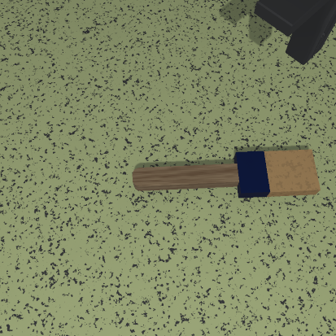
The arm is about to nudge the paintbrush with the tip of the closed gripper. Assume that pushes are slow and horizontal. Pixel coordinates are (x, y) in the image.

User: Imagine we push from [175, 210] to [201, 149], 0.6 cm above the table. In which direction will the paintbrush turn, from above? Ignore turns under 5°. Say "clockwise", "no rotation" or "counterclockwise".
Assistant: clockwise
